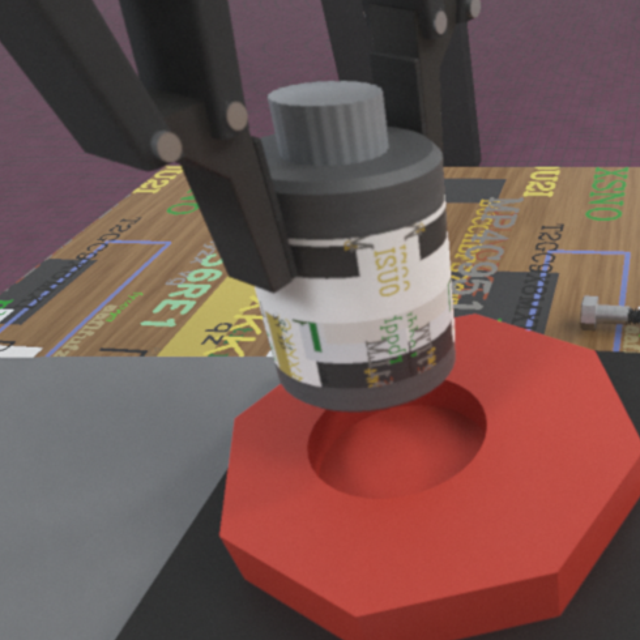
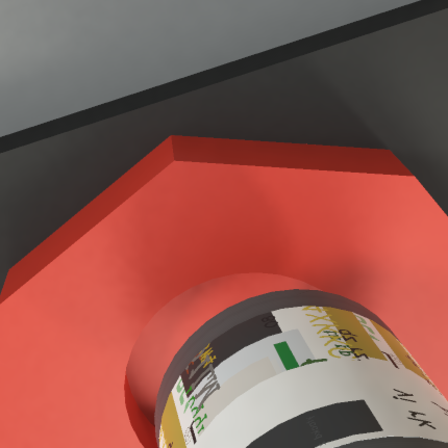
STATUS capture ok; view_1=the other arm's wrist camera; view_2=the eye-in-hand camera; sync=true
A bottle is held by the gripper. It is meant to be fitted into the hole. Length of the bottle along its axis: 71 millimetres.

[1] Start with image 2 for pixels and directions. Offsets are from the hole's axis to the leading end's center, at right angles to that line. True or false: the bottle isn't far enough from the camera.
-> True
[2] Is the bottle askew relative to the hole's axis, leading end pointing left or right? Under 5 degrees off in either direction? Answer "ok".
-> left
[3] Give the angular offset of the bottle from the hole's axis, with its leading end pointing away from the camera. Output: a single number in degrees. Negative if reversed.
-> -2
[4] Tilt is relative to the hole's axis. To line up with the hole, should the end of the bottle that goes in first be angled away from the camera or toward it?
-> away
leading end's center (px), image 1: (369, 366)
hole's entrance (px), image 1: (397, 431)
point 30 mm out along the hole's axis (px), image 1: (376, 348)
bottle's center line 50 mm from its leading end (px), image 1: (340, 187)
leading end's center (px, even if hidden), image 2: (282, 403)
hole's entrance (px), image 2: (249, 388)
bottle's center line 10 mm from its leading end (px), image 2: (297, 434)
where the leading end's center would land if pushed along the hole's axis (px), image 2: (268, 353)
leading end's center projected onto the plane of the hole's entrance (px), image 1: (383, 416)
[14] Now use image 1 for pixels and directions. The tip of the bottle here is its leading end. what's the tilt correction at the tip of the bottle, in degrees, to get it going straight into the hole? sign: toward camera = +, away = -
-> -4°
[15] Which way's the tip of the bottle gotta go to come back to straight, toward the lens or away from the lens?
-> Away
